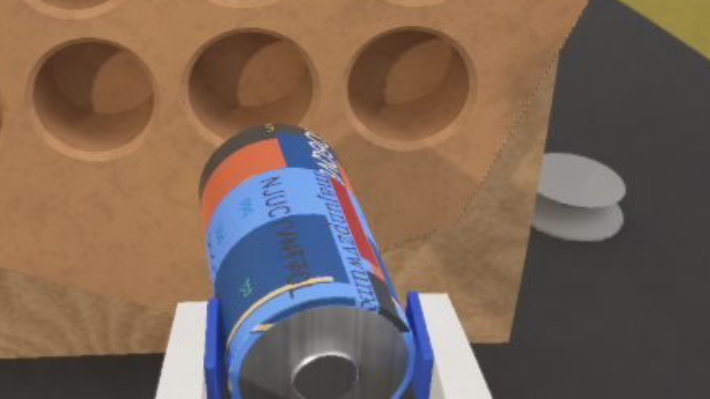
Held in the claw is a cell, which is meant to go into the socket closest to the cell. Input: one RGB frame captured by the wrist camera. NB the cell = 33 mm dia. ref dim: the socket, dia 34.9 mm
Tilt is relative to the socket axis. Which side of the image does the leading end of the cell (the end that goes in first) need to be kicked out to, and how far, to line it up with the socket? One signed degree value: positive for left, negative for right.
-7°
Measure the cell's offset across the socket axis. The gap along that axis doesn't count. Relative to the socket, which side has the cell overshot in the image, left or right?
Right
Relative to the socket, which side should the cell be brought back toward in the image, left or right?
Left
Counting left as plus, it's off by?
-4.6 mm
